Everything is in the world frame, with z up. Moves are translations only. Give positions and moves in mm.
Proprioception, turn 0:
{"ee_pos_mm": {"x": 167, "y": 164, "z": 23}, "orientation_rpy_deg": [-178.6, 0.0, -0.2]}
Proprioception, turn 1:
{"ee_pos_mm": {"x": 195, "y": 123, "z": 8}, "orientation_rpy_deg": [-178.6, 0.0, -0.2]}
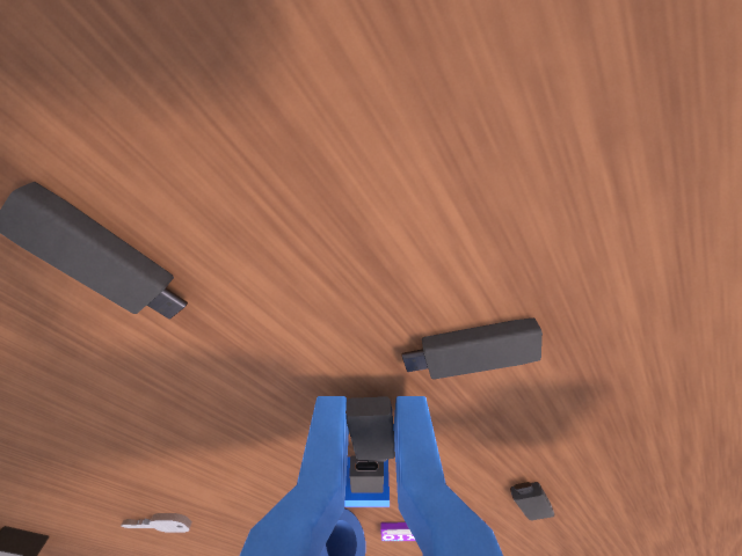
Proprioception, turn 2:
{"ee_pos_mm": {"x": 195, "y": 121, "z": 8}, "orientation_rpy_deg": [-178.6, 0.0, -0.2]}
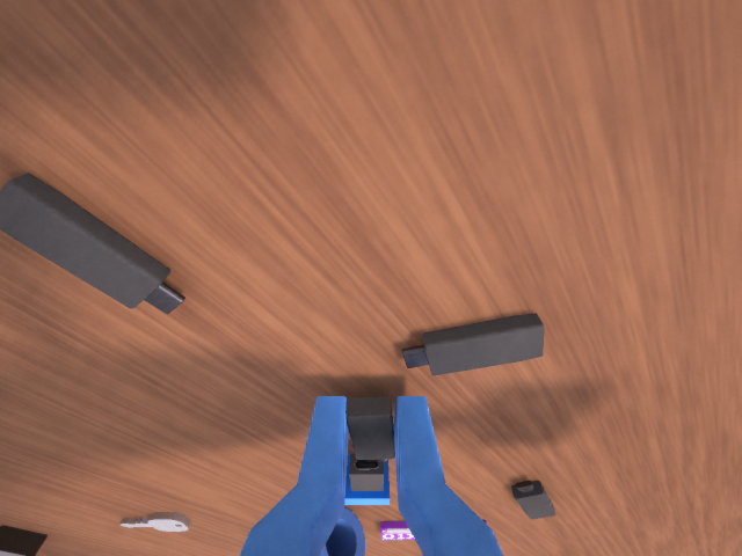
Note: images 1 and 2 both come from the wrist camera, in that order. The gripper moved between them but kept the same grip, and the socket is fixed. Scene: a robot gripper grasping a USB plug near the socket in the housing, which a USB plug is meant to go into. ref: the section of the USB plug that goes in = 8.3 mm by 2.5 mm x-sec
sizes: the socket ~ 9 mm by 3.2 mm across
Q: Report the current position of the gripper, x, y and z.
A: {"x": 195, "y": 121, "z": 8}
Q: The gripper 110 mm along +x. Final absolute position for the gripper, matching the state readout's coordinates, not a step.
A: {"x": 305, "y": 121, "z": 8}
